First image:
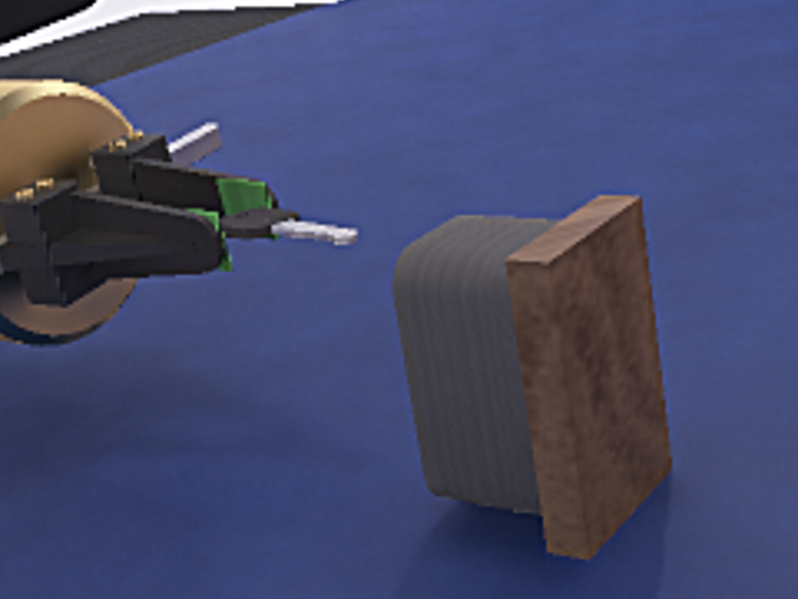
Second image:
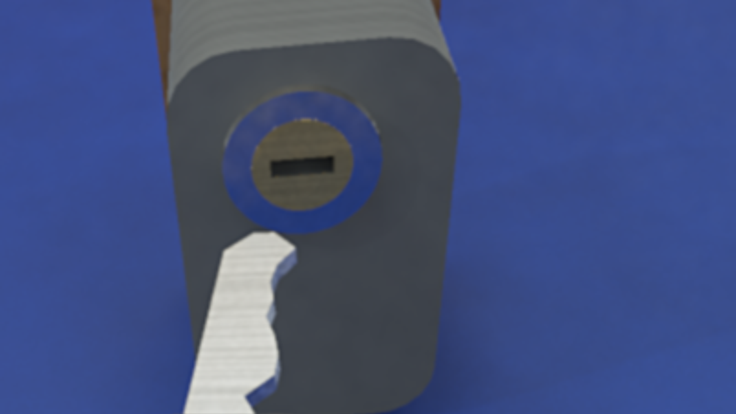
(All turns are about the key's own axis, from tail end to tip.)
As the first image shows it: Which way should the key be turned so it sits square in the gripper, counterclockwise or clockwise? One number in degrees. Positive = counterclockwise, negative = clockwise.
10

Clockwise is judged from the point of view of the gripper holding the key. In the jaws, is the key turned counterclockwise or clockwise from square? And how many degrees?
10° counterclockwise

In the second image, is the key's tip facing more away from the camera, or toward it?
away

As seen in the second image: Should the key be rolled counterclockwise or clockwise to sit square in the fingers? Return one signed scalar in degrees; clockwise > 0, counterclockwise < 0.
10

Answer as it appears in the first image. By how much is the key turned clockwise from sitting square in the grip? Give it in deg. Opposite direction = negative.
10
